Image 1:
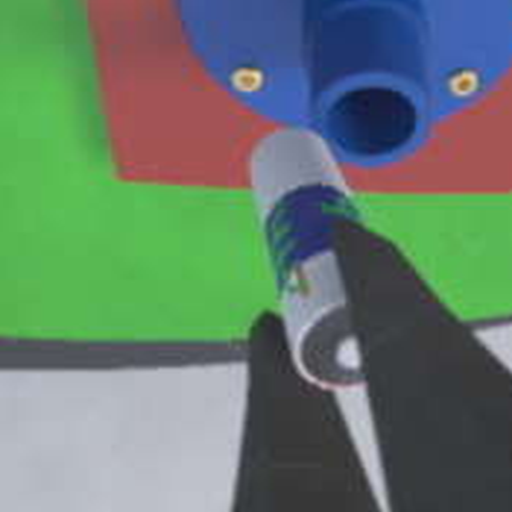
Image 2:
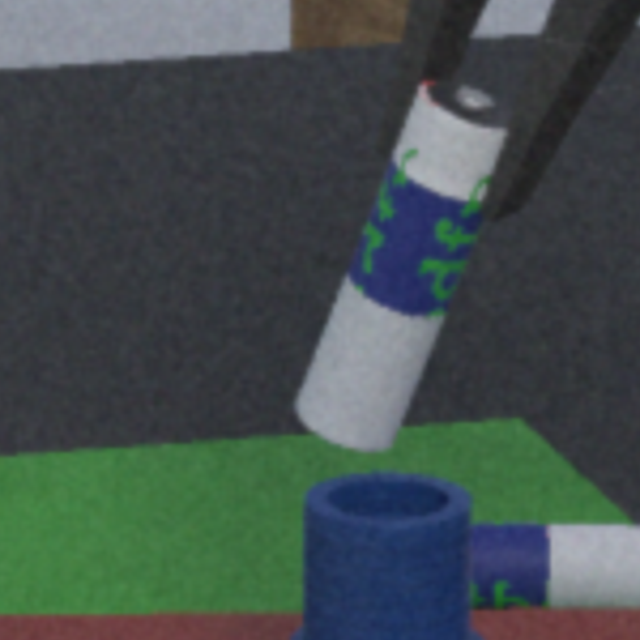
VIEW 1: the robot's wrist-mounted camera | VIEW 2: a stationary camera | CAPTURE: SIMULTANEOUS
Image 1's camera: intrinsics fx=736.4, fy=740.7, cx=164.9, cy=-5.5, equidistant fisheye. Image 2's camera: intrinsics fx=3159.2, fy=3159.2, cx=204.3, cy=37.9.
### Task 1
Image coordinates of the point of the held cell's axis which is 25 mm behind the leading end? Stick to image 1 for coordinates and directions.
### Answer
[316, 237]
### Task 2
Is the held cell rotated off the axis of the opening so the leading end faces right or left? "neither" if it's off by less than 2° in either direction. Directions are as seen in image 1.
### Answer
Left
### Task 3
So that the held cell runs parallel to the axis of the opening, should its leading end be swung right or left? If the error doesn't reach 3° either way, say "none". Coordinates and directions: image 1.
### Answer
Right
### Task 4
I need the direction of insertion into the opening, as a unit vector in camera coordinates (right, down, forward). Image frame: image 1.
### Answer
[0.17, -0.52, 0.83]
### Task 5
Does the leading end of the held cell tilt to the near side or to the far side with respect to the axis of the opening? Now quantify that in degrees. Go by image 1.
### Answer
Far side, 18°
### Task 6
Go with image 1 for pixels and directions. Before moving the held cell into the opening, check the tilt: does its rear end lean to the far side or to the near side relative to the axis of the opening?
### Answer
Near side
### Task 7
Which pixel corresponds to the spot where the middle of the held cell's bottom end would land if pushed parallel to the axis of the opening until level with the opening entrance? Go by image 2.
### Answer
[344, 465]
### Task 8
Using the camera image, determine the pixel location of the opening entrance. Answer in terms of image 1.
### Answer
[371, 122]
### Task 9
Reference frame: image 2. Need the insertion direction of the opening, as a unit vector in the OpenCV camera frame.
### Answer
[0.00, 0.98, 0.18]
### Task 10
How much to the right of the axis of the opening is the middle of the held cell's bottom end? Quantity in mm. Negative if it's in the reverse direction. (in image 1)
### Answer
-14.4
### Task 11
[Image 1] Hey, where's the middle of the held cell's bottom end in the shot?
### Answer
[289, 164]
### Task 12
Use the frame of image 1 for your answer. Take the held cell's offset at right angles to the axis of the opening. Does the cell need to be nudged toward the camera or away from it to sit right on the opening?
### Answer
Toward it
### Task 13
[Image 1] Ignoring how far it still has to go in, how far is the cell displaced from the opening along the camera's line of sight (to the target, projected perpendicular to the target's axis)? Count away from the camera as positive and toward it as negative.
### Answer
+4.1 mm
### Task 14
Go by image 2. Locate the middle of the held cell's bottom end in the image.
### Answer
[344, 424]
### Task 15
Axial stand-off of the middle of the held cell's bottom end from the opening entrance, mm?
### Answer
5.9 mm
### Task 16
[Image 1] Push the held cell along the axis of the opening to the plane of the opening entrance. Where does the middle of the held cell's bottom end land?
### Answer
[291, 141]
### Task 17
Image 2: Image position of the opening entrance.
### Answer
[388, 498]
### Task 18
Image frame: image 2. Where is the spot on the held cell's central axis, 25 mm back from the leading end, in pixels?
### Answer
[406, 267]
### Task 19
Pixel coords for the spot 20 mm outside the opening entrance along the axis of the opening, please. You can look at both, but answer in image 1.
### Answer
[376, 207]
